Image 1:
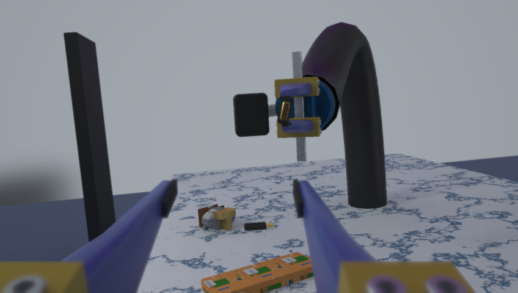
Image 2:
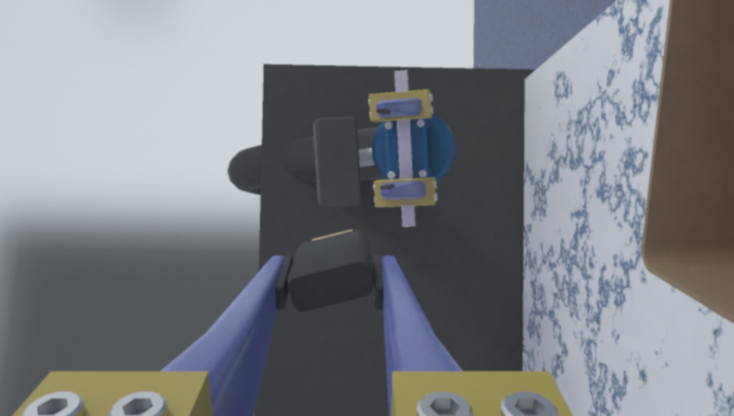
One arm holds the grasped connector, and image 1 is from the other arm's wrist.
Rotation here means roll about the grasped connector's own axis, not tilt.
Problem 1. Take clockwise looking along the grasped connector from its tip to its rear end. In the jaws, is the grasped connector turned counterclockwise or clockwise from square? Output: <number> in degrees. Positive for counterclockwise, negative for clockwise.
-14.0
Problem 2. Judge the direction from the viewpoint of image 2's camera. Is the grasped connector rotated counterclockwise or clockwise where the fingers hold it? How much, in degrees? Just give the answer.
14.0° counterclockwise
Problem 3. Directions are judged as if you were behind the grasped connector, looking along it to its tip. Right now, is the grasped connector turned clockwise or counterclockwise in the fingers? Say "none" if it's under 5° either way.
Counterclockwise
